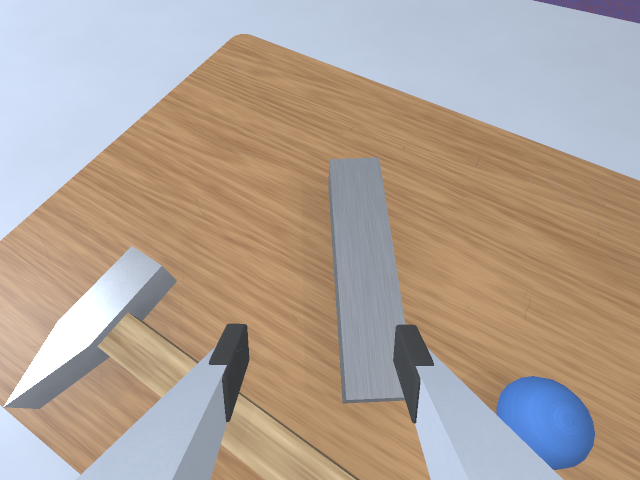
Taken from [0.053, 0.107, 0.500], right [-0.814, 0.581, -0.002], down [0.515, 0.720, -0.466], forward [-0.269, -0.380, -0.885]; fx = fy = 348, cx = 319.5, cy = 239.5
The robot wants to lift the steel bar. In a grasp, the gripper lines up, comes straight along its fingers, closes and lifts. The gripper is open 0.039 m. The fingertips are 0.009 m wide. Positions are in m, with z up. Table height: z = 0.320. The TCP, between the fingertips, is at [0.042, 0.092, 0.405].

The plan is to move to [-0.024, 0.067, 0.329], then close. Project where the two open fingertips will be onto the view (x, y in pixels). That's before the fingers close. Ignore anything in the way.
[356, 260] and [429, 260]

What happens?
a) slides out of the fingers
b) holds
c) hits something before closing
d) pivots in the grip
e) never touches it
c

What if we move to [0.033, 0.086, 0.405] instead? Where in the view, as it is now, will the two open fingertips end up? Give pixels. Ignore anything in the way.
[265, 305] and [403, 306]

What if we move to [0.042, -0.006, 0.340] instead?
[179, 216] and [252, 216]

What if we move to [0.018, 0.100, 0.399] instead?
[338, 320] and [472, 321]

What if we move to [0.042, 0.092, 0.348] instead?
[273, 370] and [368, 371]

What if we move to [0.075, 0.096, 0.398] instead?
[149, 440] and [301, 441]

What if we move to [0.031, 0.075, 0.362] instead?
[269, 313] and [366, 313]

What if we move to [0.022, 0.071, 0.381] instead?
[280, 277] and [386, 277]
